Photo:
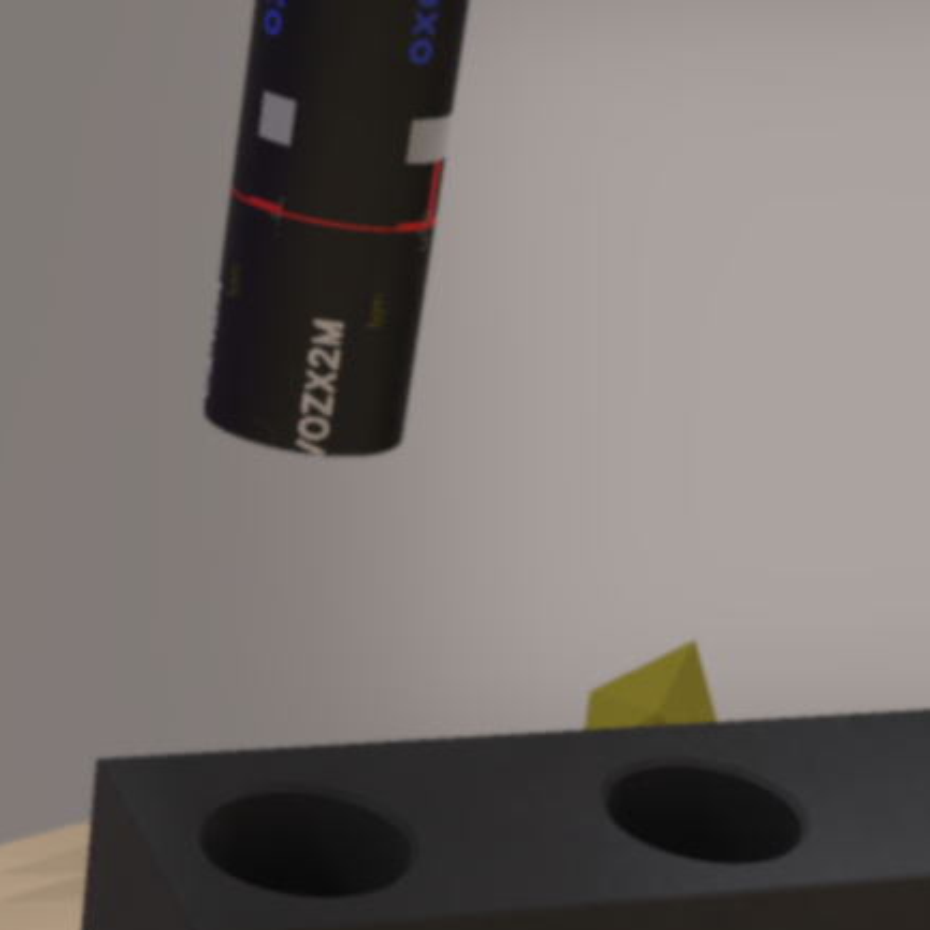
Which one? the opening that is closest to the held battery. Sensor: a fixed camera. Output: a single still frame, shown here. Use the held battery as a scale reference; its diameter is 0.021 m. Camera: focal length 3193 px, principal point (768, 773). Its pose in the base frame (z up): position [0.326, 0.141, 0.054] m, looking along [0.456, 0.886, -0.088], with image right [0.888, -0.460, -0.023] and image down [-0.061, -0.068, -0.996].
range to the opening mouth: 34.5 cm
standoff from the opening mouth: 41 mm
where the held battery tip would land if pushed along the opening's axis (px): (262, 765)
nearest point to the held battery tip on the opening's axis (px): (350, 491)
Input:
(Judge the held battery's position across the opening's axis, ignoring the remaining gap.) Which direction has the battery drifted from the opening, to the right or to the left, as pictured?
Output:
It has drifted to the left.
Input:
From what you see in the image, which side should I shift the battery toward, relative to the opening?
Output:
The right
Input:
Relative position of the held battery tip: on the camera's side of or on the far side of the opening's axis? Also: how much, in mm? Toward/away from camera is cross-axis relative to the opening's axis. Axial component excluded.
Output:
far side, 15 mm
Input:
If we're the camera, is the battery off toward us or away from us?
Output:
away from us
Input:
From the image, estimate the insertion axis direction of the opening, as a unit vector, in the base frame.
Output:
[0.00, 0.43, -0.90]
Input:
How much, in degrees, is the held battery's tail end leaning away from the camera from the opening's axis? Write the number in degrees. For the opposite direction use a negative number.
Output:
6
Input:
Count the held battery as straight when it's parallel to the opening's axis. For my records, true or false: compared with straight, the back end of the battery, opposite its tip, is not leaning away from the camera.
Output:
False
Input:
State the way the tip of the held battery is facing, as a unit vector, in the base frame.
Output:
[-0.06, 0.34, -0.94]
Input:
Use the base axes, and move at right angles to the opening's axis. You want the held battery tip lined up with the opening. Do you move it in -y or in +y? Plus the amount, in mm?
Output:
-y, 15 mm
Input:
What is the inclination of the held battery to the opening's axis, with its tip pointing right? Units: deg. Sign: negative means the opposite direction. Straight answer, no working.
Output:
-1
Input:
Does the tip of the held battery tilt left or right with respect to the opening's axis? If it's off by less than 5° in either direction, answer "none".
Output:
none
